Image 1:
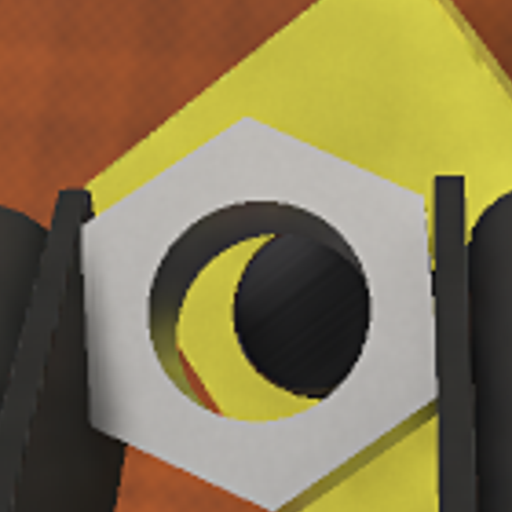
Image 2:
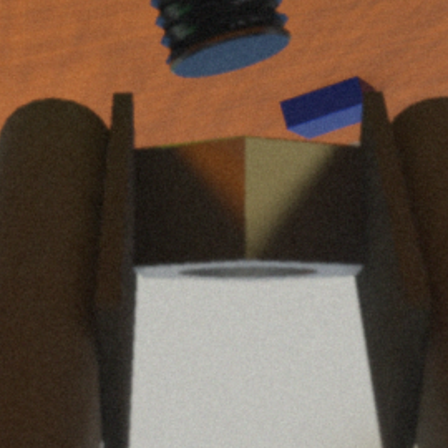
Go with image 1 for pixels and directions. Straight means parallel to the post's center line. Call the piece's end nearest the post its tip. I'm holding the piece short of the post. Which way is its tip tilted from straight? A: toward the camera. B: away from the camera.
B
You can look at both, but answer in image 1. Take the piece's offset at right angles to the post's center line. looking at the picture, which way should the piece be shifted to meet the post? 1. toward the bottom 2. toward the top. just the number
2
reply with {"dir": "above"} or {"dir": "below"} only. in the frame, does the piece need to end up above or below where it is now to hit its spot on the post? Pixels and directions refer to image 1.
{"dir": "above"}
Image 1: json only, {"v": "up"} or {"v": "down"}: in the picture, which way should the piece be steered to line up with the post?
{"v": "up"}
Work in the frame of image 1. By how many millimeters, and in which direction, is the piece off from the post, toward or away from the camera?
3 mm toward the camera
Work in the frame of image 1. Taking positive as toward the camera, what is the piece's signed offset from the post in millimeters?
+3 mm
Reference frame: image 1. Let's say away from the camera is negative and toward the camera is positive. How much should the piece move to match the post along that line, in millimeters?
-3 mm
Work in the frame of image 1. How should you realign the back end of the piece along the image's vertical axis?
Tilt it down
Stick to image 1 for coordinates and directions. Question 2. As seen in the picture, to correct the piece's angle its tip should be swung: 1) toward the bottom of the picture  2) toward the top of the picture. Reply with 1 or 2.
2
